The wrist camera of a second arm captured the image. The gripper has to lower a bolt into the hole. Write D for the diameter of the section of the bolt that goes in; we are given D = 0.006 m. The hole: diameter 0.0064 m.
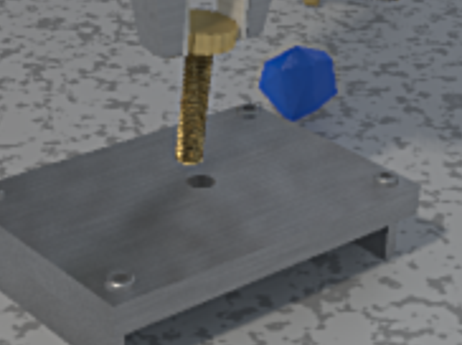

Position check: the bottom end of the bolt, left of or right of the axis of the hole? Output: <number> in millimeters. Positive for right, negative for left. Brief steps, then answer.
Leading end at (188, 159), hole at (201, 181)
Gap along the axis ≈ 3.8 mm
Pushed straight in, it lands at (188, 175)
Its miss has a component of 13.0 px left
Scale that way ≈ 4.64 px/mm
Offset = 13.0 / 4.64 = 2.8 mm
So: -2.8
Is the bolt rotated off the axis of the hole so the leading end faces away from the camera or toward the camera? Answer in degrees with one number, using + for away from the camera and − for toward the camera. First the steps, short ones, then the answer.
If it were straight, the bolt would be seen about 65° from end-on
It's seen about 64° from end-on
Its top leans 65 - 64 = 1° toward the camera, so its leading end points away from the camera
So: 1
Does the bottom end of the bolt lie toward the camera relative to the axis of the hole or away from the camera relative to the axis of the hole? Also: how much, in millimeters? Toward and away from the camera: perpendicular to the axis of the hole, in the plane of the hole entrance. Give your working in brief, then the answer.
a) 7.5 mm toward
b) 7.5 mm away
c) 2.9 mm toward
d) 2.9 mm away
Leading end at (188, 159), hole at (201, 181)
Gap along the axis ≈ 3.8 mm
Pushed straight in, it lands at (188, 175)
Its miss has a component of 6.0 px away from the camera
Scale that way ≈ 2.07 px/mm
Offset = 6.0 / 2.07 = 2.9 mm
So: d
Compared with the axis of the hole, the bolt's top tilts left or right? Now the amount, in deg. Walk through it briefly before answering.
Leading end at (188, 159)
30 mm back along its center line: (202, 25)
If it were straight, that would be at (191, 23)
The difference has a component of 11.0 px right
At about 4.96 px/mm, that's 11.0 / 4.96 = 2.2 mm
Its top leans asin(2.2 / 30) = 4° that way, so its leading end points left
So: right, 4°
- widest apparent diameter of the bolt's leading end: 27 px
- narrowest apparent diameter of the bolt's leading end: 12 px
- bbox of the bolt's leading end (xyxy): [175, 153, 202, 165]
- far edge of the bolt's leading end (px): (188, 153)
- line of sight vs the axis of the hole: 64°
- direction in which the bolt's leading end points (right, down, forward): [-0.10, 0.82, 0.57]
